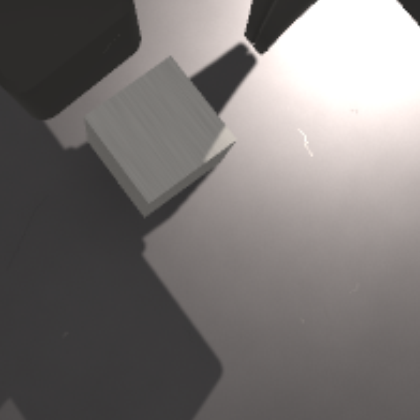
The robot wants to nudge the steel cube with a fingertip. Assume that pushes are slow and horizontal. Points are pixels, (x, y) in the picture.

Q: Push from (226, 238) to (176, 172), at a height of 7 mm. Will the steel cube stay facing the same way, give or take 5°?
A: Yes.
